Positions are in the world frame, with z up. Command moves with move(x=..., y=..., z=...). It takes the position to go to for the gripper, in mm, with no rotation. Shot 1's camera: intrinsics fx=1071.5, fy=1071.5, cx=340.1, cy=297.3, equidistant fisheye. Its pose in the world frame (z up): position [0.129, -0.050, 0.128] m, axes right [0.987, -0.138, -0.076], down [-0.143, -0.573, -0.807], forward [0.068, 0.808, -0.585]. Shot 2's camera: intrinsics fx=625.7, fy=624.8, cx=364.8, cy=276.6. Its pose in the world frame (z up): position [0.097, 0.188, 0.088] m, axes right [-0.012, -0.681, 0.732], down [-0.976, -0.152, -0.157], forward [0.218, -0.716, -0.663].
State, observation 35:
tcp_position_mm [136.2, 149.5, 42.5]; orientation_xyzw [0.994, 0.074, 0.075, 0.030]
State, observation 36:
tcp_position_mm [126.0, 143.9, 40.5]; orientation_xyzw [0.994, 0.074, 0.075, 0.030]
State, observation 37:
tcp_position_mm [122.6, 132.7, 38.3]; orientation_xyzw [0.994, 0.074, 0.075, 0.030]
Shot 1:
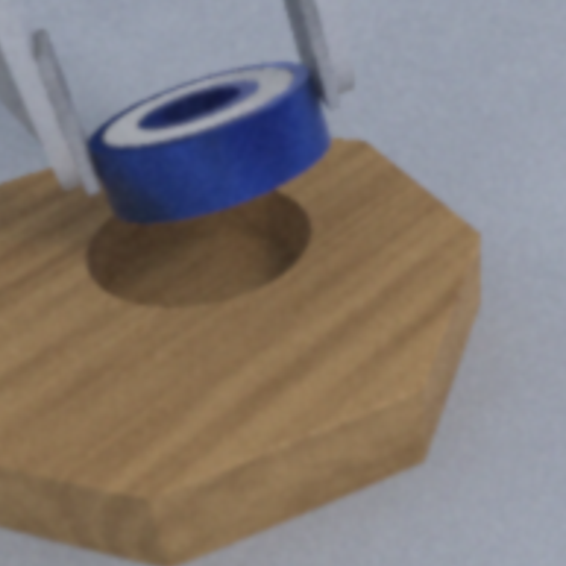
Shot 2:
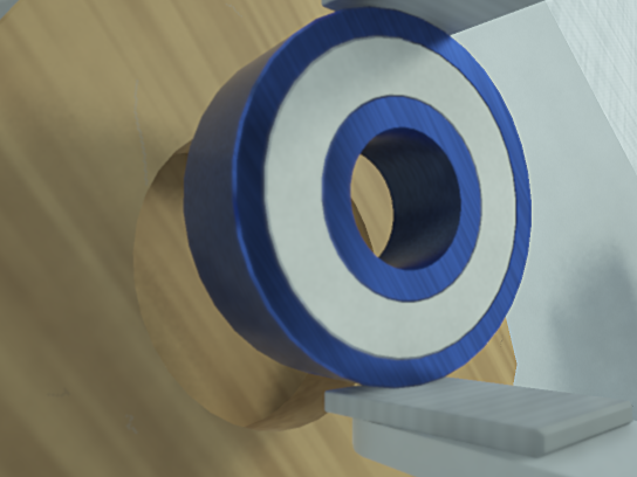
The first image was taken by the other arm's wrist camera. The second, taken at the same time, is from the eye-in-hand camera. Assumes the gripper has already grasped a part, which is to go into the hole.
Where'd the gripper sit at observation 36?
[126.0, 143.9, 40.5]

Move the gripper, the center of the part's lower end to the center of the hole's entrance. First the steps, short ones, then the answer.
Now at [122.6, 132.7, 38.3]
Move by [-6.5, -0.4, -14.3]
x: 122.6 - 6.5 = 116.1
y: 132.7 - 0.4 = 132.3
z: 38.3 - 14.3 = 24.0
=> move(x=116.1, y=132.3, z=24.0)
